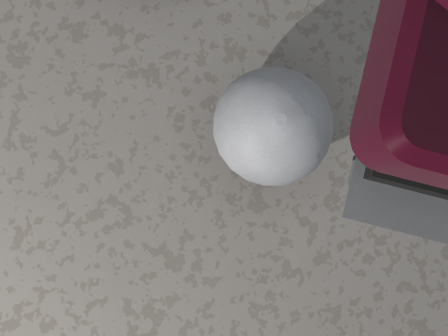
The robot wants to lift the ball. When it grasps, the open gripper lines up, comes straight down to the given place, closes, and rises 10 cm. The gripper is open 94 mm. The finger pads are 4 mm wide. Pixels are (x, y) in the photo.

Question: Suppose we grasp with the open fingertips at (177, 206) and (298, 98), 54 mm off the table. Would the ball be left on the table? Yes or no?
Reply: Yes
